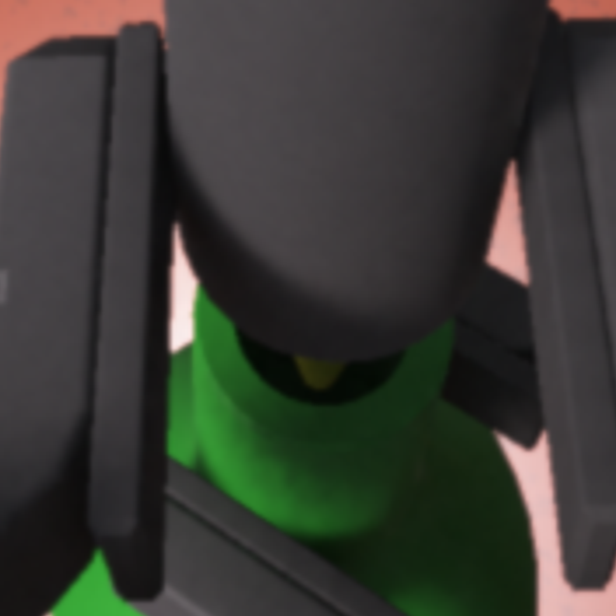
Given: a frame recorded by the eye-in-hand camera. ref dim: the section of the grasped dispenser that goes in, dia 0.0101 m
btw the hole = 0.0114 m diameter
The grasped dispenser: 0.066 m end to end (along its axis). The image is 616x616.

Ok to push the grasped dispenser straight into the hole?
No. Move the grasped dispenser 0.37 cm farther from the camera. Then slide it straight in.

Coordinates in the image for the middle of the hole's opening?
(322, 313)

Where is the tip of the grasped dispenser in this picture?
(319, 371)

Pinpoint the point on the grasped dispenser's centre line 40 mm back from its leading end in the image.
(350, 22)

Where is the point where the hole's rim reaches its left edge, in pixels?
(233, 301)

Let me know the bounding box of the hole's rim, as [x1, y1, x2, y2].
[232, 228, 412, 405]

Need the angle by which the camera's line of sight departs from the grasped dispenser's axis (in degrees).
21°

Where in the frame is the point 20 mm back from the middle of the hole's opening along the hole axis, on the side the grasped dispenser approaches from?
(339, 161)

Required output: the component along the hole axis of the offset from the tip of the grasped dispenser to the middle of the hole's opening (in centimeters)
0.02 cm

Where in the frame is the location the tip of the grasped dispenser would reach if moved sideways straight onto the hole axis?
(322, 312)

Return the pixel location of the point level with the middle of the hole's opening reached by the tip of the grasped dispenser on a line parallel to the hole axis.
(319, 372)

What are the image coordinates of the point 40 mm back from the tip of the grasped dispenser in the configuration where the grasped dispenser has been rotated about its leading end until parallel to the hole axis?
(358, 20)
